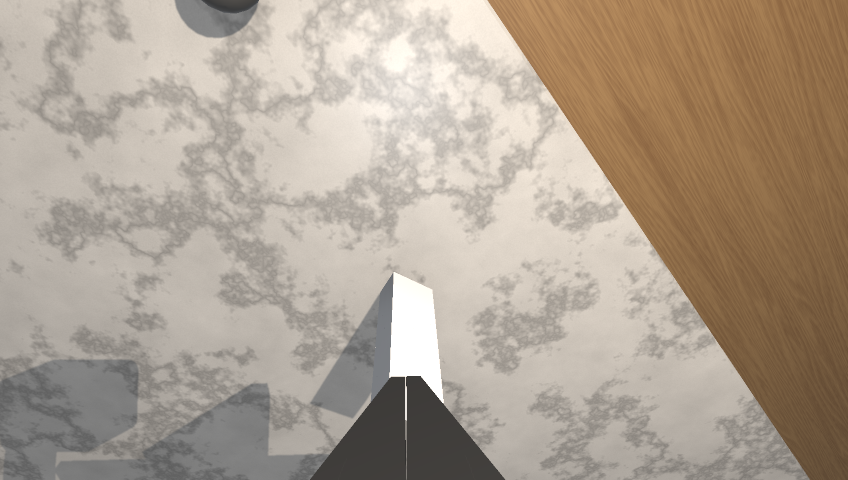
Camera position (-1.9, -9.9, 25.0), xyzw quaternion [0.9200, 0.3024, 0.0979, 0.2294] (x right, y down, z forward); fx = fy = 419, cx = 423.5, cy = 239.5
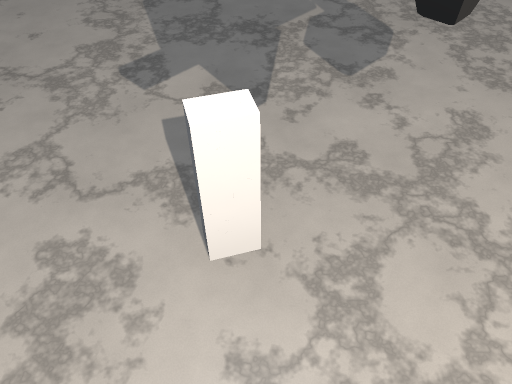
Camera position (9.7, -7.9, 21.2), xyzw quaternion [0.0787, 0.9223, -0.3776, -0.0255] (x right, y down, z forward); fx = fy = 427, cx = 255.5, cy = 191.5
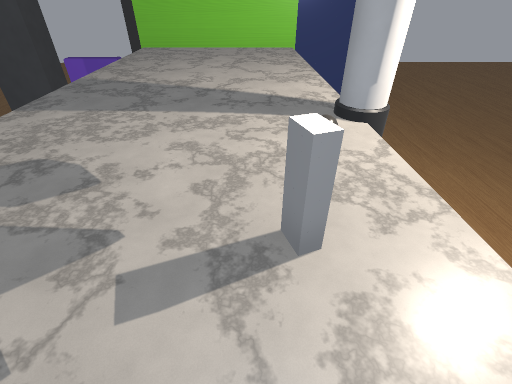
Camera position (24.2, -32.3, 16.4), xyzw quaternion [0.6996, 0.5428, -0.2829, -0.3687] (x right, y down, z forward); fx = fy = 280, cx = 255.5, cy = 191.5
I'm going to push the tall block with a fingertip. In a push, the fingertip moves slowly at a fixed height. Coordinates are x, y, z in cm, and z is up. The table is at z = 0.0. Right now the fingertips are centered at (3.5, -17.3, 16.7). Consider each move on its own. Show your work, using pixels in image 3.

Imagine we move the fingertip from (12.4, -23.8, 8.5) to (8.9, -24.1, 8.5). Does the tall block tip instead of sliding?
Center of mass: (306, 189)
Path: (349, 170) to (317, 145)
The push is 8.5 cm up, and the edge of the base is 1.6 cm past the center of mass.
Tipping takes table friction over about 0.2, and most tables have more.
Answer: Yes.

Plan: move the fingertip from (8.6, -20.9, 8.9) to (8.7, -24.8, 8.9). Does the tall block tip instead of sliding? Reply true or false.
Center of mass: (306, 189)
Path: (359, 133) to (307, 139)
The push is 8.9 cm up, and the edge of the base is 1.1 cm past the center of mass.
Tipping takes table friction over about 0.1, and most tables have more.
Answer: true
